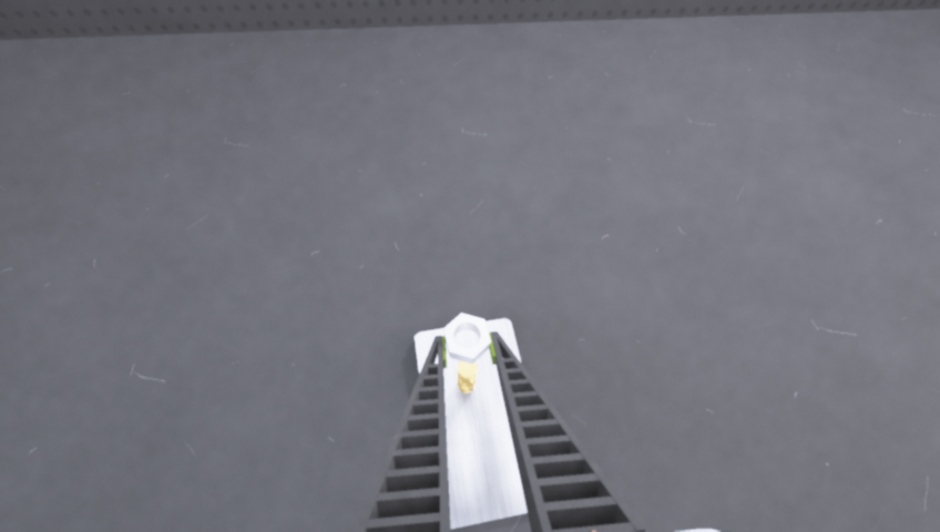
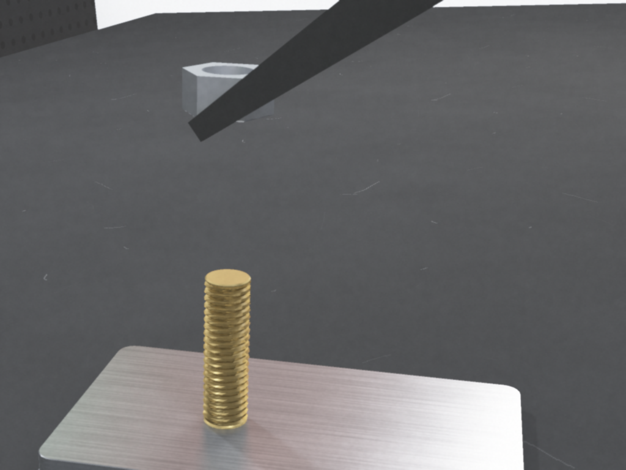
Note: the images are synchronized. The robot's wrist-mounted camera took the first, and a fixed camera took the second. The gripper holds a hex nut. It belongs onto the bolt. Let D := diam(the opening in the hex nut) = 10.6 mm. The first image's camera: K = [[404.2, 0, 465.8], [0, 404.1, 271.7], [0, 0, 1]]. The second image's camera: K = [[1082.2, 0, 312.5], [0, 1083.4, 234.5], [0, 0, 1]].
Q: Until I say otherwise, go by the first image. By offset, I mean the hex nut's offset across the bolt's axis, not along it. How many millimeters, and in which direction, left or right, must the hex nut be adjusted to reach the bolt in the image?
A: 1.0 mm, right
